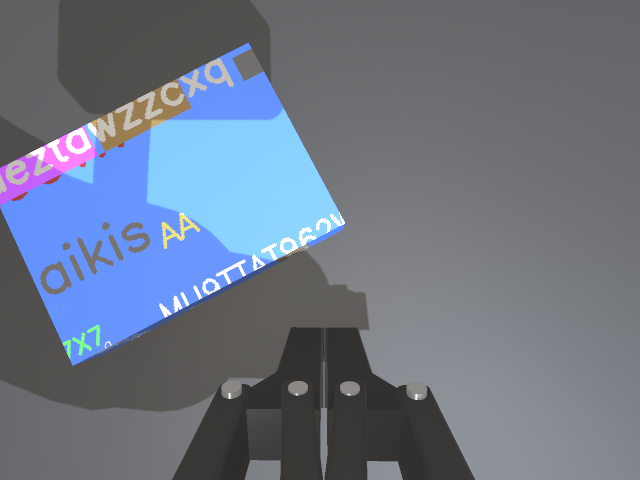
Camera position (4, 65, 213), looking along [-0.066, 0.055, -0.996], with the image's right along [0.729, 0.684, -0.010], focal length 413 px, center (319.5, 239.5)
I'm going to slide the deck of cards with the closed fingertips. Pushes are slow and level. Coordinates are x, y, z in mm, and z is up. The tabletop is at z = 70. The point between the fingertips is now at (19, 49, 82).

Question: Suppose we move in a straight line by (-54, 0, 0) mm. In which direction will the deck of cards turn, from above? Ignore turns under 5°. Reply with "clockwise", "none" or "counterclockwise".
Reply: none
